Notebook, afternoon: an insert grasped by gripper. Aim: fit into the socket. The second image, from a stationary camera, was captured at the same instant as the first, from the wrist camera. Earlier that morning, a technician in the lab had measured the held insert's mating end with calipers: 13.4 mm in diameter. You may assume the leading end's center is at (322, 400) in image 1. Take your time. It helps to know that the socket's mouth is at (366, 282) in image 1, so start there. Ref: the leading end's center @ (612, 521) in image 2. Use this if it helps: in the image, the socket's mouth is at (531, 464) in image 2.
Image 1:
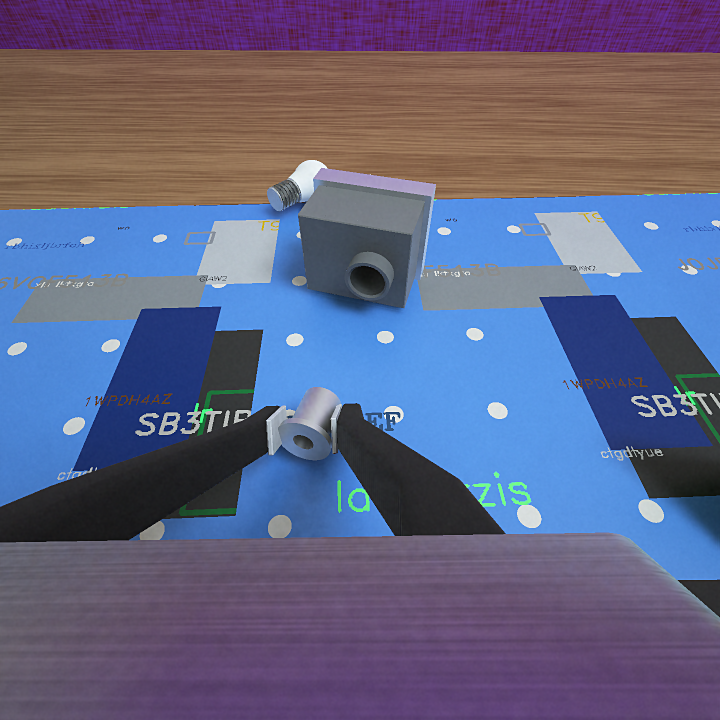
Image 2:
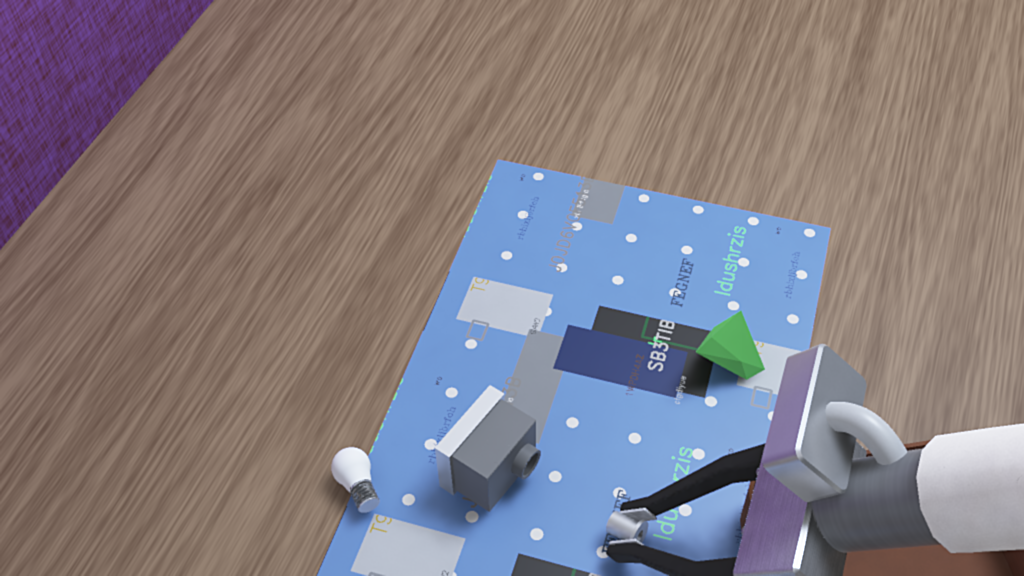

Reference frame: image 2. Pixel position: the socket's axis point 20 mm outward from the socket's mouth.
(559, 482)
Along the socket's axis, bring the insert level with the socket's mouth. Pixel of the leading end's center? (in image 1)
(367, 296)
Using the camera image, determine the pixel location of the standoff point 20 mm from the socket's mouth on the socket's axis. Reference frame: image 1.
(352, 314)
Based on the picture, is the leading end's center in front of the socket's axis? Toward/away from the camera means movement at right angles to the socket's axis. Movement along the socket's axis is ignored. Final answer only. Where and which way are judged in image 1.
no
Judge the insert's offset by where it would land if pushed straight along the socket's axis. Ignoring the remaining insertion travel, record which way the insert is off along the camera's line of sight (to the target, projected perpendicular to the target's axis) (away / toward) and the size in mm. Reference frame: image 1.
Away, 7.5 mm
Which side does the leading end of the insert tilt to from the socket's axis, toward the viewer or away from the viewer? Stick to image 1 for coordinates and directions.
away
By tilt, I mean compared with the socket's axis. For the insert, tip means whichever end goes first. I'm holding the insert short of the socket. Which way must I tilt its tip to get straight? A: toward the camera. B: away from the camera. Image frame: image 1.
A
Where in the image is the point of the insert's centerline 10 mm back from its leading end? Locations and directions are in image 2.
(627, 529)
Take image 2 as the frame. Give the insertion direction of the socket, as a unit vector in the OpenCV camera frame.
[-0.81, -0.45, 0.38]
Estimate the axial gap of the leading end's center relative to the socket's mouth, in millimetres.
56.1
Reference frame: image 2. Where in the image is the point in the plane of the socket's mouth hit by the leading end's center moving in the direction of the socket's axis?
(531, 471)
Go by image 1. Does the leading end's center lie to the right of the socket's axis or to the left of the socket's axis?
right
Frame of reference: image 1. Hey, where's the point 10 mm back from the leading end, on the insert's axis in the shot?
(312, 422)
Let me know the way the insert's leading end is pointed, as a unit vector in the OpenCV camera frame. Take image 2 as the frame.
[-0.81, -0.34, 0.49]
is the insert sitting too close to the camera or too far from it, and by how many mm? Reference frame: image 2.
too far from the camera, 7.3 mm
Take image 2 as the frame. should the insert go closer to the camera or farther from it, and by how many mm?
closer to the camera, 7.3 mm
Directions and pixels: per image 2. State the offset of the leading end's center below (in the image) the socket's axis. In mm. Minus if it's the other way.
3.1
